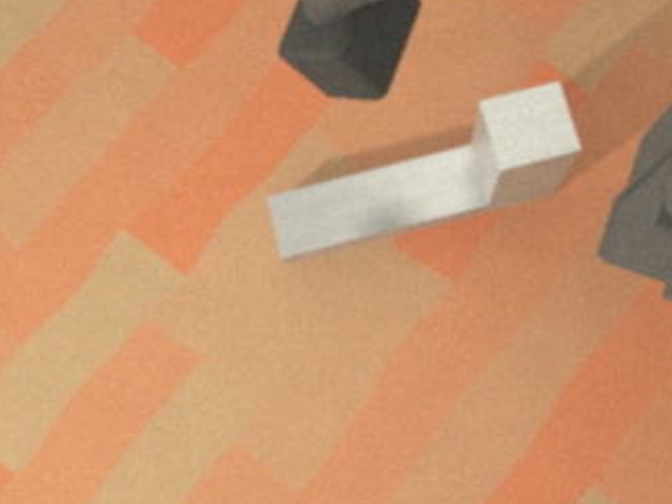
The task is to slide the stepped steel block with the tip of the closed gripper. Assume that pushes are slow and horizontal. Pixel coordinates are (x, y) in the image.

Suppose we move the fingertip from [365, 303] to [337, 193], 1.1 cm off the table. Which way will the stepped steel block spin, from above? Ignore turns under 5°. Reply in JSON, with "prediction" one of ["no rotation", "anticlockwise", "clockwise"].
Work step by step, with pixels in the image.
In the image, it goes mostly up.
The center of mass is at [459, 174]. Projected to the push's height, it's at [458, 182].
The push's line passes left of the center of mass.
Pushing up, left of the center of mass, turns it clockwise.
Answer: {"prediction": "clockwise"}
